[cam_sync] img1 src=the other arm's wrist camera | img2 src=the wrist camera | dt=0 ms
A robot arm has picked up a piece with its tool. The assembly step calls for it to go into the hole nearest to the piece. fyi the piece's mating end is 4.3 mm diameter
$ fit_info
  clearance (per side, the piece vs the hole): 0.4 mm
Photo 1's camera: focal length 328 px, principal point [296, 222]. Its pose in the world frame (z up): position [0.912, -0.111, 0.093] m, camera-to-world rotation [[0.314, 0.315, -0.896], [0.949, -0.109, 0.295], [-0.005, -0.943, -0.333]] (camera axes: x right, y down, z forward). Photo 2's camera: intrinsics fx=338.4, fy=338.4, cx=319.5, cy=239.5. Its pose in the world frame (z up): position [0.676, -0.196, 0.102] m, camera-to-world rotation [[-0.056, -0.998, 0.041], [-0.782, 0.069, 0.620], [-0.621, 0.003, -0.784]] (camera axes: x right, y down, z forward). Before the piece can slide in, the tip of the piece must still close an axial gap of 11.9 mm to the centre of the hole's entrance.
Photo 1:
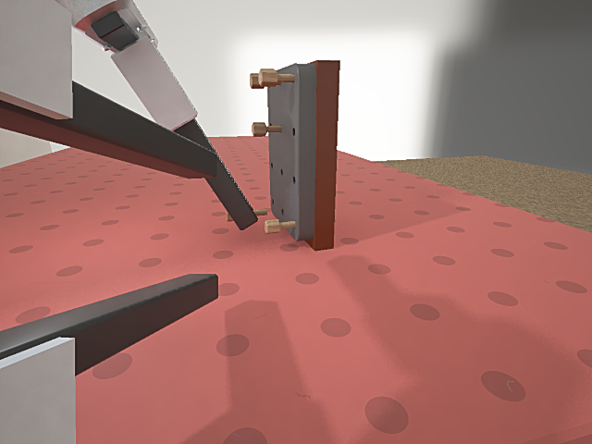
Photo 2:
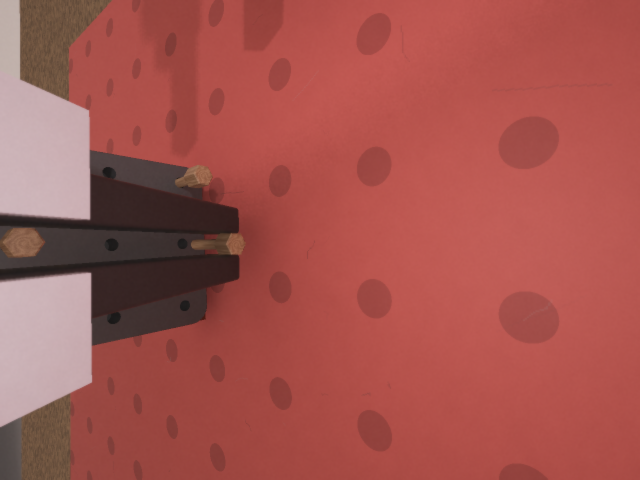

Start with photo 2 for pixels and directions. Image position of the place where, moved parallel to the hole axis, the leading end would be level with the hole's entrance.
[181, 246]
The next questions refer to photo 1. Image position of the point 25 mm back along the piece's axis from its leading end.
[233, 214]
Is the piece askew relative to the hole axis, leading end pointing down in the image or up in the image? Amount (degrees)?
Down, 1°
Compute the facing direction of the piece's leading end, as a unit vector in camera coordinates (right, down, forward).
[0.96, -0.09, 0.25]
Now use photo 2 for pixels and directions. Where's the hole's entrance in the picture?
[182, 243]
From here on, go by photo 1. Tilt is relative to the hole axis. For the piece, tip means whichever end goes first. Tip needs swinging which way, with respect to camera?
Away from the camera.
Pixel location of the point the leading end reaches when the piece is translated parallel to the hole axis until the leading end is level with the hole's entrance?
[282, 210]
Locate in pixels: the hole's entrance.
[282, 211]
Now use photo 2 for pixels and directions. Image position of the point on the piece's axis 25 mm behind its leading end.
[229, 244]
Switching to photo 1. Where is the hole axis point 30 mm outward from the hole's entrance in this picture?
[243, 215]
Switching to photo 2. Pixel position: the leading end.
[195, 244]
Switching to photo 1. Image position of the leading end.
[267, 212]
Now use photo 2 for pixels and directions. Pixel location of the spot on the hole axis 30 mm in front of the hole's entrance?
[220, 239]
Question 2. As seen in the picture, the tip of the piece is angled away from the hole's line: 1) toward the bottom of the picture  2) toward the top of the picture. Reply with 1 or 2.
2
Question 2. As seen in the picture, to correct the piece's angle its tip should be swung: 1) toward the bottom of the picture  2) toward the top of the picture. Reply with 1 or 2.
1
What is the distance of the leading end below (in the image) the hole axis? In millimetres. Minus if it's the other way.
1
